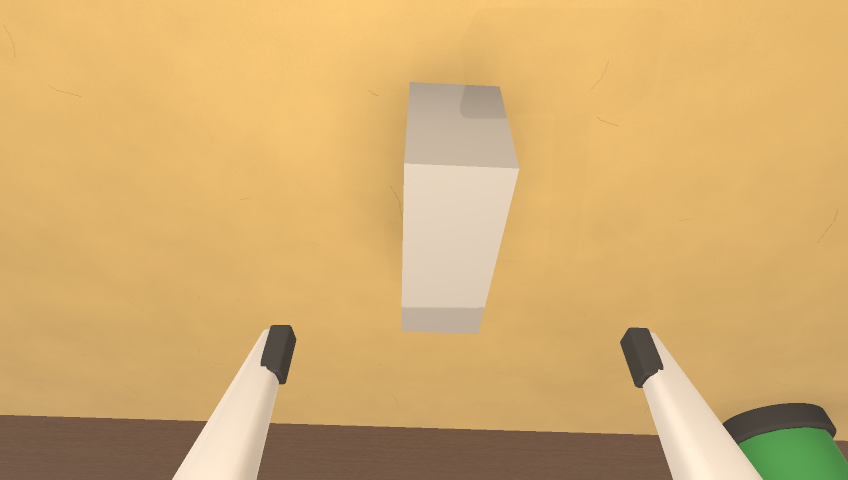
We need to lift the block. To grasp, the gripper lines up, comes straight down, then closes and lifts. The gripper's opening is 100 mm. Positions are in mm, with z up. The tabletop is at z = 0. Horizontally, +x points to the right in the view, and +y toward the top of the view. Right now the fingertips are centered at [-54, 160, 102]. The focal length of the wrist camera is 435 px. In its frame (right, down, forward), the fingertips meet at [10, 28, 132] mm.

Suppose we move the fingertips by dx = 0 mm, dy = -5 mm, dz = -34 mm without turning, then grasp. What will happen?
The fingers miss it, and close on air.

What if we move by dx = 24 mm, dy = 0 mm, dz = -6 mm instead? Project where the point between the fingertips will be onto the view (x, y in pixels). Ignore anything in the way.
[533, 318]

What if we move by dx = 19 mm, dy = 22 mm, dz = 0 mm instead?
[535, 288]
